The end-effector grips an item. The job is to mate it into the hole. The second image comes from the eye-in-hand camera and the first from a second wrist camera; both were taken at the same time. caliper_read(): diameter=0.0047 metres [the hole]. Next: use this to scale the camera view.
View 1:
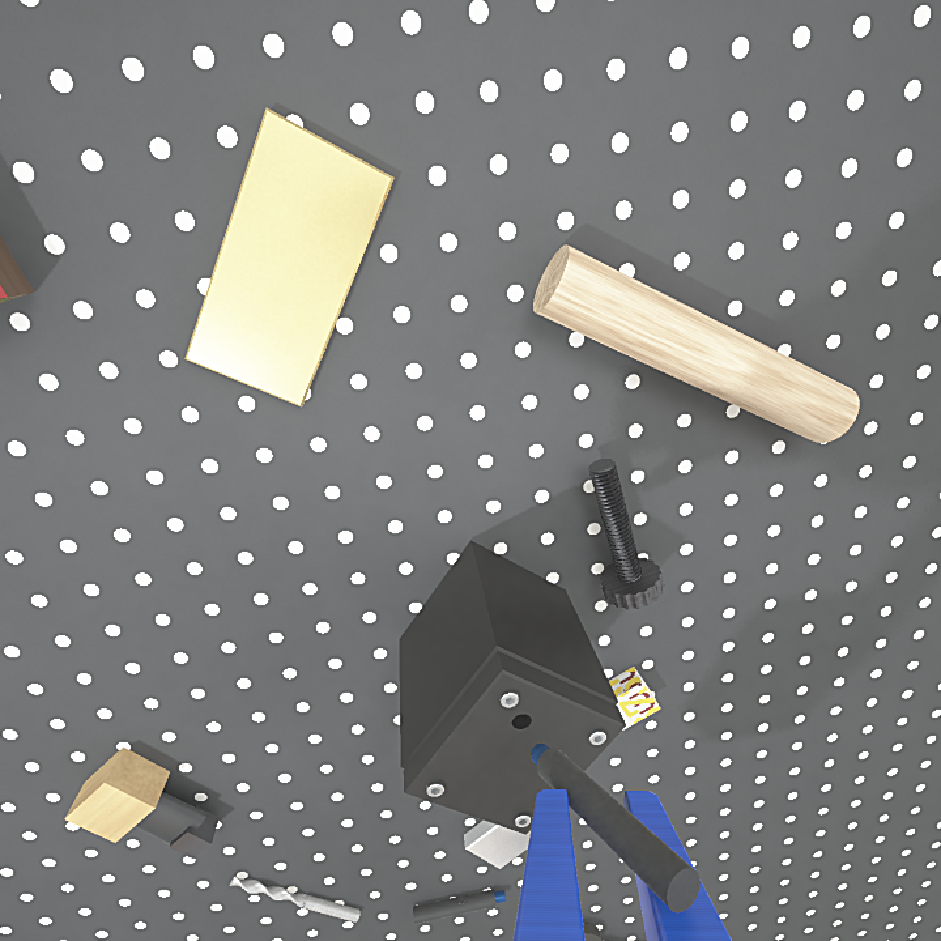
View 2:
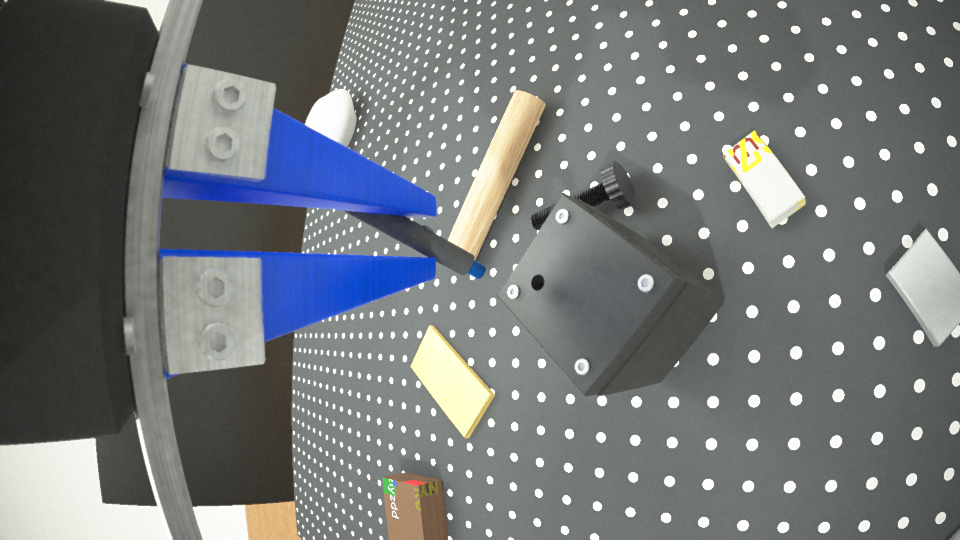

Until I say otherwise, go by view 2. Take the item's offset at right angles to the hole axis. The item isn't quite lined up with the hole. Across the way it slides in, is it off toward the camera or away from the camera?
away
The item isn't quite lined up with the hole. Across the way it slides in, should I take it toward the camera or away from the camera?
toward
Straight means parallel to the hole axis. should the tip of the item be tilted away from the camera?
yes
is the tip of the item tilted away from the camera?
no
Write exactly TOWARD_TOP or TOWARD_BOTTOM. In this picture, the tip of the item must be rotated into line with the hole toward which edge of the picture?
TOWARD_TOP
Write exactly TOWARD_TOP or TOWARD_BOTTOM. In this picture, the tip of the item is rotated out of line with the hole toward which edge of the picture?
TOWARD_BOTTOM
